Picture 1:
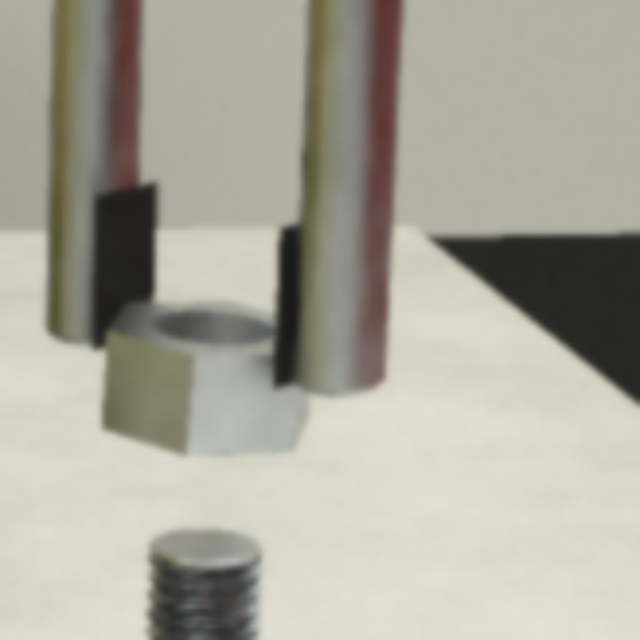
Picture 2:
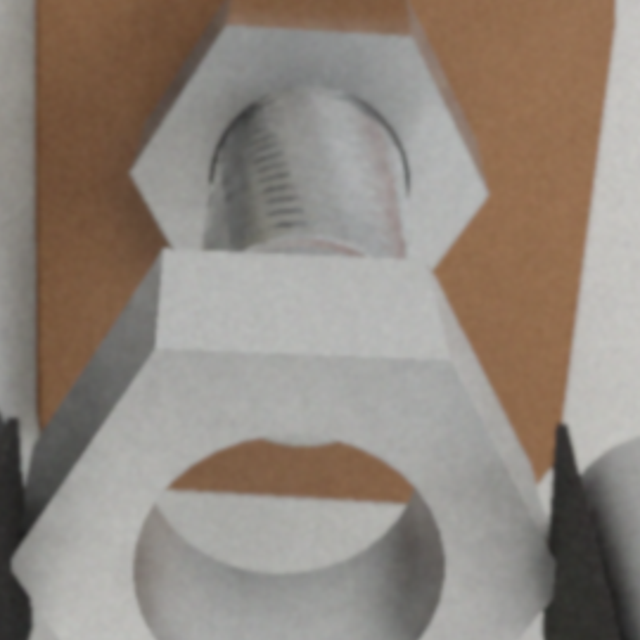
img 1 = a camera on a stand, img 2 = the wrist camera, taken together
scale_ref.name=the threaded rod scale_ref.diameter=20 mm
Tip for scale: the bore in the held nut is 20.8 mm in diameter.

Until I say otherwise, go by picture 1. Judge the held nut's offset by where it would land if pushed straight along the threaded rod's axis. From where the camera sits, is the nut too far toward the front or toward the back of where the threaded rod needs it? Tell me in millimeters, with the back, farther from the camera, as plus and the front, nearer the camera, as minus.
+1.0 mm
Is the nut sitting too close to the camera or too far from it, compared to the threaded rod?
Too far
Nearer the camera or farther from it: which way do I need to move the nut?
Nearer the camera.
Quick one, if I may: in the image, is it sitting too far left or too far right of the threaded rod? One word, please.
left
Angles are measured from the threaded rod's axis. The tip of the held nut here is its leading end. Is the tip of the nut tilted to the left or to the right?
The tip is tilted to the left.
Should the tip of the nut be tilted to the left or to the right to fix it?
The tip should be tilted to the right.
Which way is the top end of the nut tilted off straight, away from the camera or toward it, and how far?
Toward the camera, 2 degrees
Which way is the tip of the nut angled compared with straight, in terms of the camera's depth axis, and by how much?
Away from the camera, 2°
